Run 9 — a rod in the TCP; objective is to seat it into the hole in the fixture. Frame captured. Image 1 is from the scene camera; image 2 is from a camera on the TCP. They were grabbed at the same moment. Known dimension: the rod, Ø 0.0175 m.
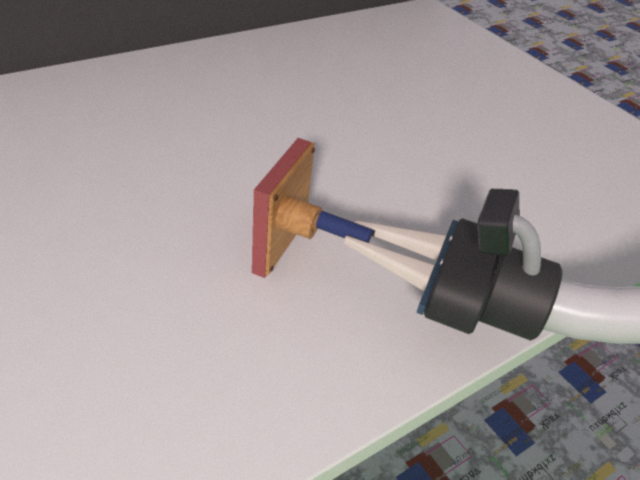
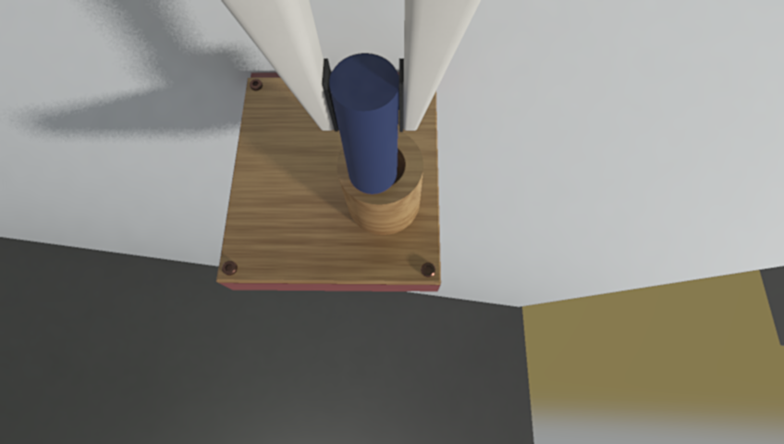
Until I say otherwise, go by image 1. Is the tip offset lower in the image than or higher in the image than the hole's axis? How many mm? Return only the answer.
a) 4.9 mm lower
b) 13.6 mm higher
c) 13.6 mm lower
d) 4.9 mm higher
d
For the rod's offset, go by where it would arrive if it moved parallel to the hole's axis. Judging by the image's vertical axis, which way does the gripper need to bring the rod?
Down
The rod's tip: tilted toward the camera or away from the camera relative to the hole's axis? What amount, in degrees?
away, 1 degree
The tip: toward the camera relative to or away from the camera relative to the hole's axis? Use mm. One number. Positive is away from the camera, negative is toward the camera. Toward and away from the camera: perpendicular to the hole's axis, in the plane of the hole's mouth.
-1.2
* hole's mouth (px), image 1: [315, 223]
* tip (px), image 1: [319, 219]
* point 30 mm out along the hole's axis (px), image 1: [344, 233]
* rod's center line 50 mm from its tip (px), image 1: [368, 237]
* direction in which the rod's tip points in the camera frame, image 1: [-0.91, -0.35, 0.24]
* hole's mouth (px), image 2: [380, 164]
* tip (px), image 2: [372, 171]
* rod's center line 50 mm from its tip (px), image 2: [364, 83]
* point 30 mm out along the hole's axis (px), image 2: [375, 118]
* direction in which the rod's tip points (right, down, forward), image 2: [-0.01, 0.33, 0.95]
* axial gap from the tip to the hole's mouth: 2.6 mm
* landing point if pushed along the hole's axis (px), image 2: [373, 175]
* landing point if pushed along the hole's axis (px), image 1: [317, 218]
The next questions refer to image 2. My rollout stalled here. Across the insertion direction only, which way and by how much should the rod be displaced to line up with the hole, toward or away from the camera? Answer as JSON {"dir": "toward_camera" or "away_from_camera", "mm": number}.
{"dir": "away_from_camera", "mm": 4.0}
